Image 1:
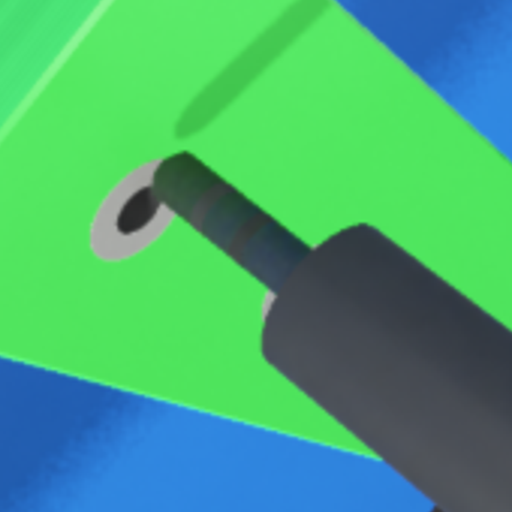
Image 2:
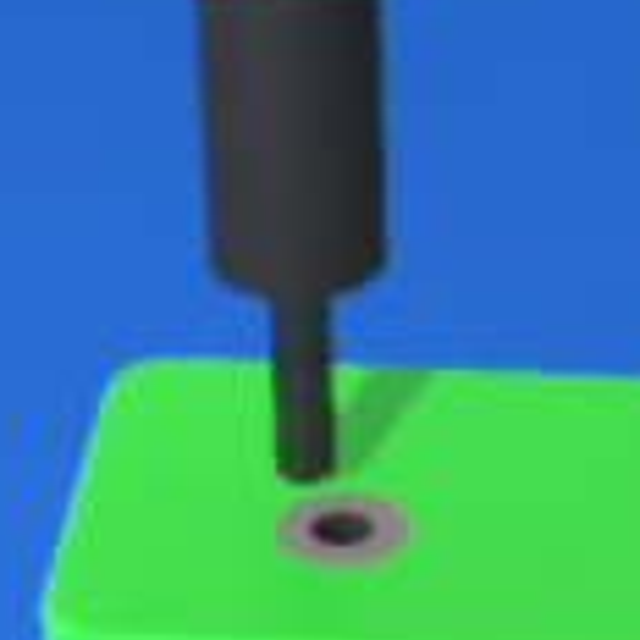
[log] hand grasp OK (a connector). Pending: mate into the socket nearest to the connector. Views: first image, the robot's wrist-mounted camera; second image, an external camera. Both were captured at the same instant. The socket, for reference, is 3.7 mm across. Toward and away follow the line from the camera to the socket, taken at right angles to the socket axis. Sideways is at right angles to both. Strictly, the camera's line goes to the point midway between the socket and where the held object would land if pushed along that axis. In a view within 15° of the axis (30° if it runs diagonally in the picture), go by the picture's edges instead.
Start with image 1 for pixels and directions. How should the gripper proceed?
Move the connector 3 mm toward the bottom of the picture and 3 mm further from the camera. Then push it straight in.
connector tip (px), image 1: (168, 170)
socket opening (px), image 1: (139, 209)
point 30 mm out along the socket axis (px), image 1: (487, 497)
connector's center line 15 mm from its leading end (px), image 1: (335, 304)
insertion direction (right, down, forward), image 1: [-0.77, -0.48, 0.43]
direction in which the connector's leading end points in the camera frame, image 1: [-0.77, -0.47, 0.44]
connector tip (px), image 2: (306, 474)
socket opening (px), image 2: (342, 529)
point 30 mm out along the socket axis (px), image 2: (331, 47)
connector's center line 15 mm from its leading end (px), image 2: (297, 241)
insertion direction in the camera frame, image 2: [-0.01, 0.83, 0.56]
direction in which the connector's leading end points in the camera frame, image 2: [-0.01, 0.83, 0.56]
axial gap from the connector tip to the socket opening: 1 mm
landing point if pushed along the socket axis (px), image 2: (306, 496)
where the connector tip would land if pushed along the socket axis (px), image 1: (152, 158)
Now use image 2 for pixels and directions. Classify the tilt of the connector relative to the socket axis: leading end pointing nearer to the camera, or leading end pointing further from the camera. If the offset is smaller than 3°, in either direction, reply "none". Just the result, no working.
none
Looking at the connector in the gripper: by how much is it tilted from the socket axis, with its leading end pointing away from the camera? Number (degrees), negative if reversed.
0
